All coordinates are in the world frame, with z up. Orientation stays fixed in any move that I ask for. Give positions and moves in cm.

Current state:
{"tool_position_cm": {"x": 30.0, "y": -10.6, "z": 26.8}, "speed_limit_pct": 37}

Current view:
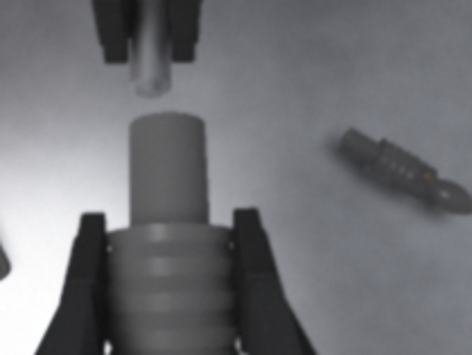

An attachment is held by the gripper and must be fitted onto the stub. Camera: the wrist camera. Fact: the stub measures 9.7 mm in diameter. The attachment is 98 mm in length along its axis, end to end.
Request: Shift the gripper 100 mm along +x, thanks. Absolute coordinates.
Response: {"x": 40.0, "y": -10.6, "z": 26.8}
